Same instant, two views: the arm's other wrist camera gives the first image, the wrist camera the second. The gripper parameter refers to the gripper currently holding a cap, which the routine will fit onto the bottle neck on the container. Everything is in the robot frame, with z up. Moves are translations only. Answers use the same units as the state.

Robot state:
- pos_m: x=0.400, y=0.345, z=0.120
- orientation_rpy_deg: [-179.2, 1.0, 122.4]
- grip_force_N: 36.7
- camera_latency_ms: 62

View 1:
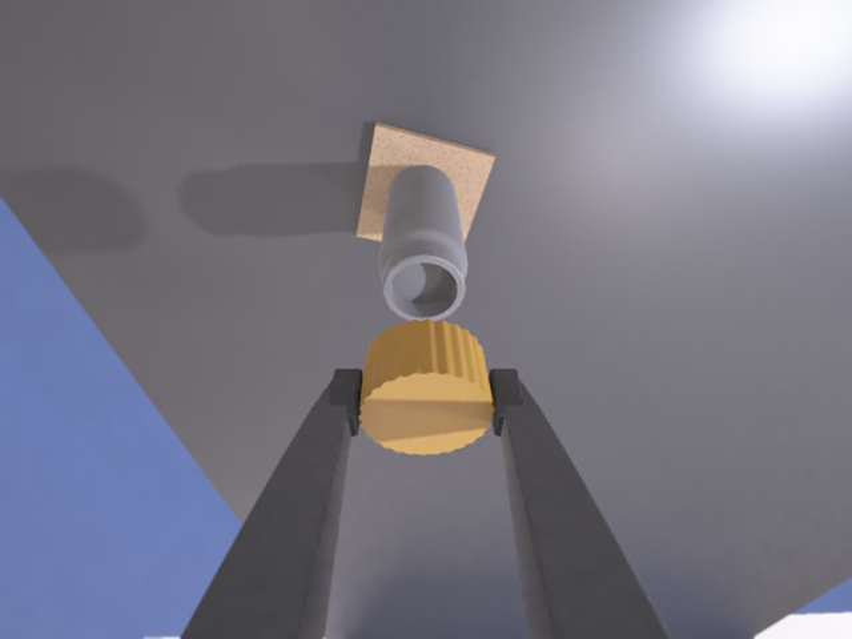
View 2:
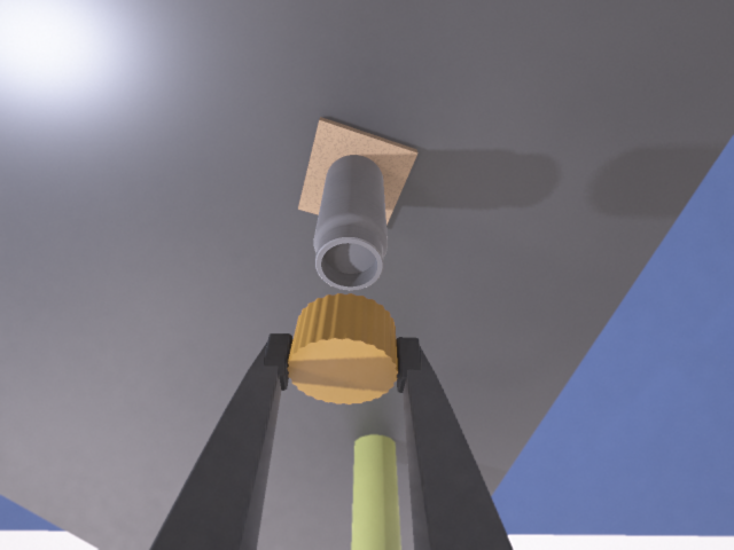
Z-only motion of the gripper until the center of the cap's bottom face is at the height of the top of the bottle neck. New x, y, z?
x=0.400, y=0.345, z=0.086
